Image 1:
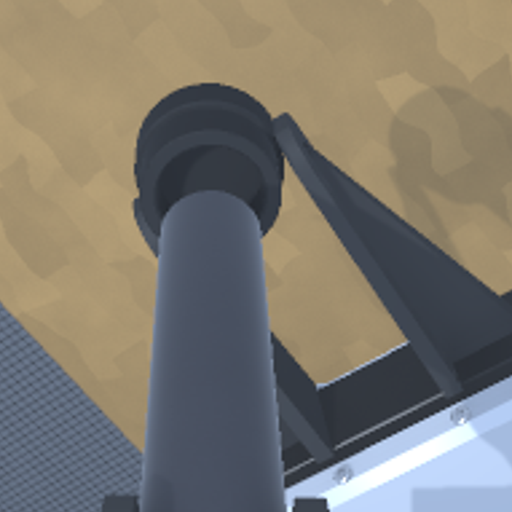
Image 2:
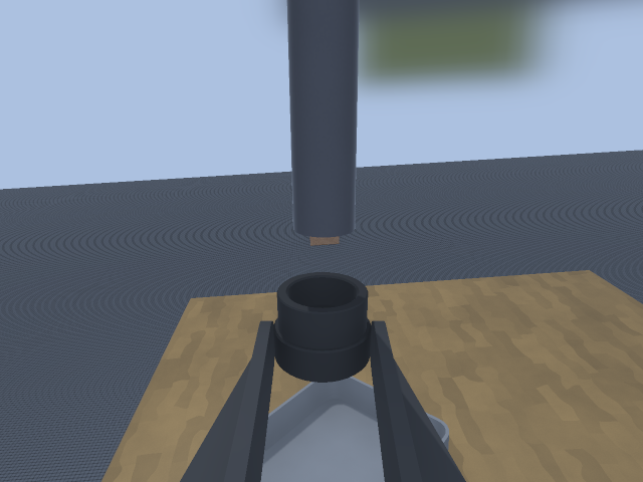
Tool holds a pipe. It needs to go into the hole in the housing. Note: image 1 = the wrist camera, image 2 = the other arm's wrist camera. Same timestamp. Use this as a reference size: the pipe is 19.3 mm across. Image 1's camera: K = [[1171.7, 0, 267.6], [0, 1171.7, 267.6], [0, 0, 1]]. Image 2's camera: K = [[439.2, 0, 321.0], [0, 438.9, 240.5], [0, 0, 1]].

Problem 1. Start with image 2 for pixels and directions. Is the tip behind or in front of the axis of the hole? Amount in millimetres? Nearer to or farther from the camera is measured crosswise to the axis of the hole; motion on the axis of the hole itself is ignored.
1.7 mm behind

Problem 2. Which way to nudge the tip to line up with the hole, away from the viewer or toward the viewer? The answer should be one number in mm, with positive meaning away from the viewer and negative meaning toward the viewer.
-1.7

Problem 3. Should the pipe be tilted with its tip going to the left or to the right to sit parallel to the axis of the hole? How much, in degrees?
0 degrees

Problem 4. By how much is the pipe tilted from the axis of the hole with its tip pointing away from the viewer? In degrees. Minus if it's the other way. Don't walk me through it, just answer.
-1
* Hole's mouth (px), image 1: (211, 197)
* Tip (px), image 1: (210, 236)
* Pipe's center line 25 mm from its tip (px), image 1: (211, 301)
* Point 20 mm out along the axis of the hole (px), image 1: (213, 242)
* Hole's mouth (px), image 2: (322, 290)
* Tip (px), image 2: (324, 227)
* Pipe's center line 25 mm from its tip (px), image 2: (323, 146)
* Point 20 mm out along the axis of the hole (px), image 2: (322, 232)
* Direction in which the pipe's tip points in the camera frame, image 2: [0.01, 0.95, 0.32]
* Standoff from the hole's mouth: 20.8 mm
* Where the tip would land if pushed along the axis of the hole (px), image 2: (323, 287)
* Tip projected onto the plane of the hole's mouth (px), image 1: (208, 189)
